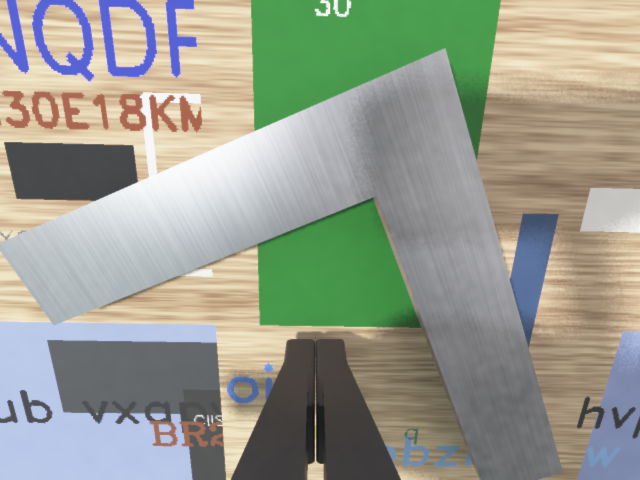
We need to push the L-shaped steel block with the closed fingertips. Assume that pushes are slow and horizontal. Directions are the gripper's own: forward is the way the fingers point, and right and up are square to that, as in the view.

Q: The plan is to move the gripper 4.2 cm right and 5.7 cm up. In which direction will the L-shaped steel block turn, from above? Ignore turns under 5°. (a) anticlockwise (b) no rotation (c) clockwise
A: a

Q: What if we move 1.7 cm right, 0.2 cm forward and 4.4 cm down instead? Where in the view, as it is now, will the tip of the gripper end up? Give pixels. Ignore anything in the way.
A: [370, 477]

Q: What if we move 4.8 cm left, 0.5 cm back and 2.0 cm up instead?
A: [118, 308]

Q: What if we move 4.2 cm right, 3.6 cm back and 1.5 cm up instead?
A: [559, 417]
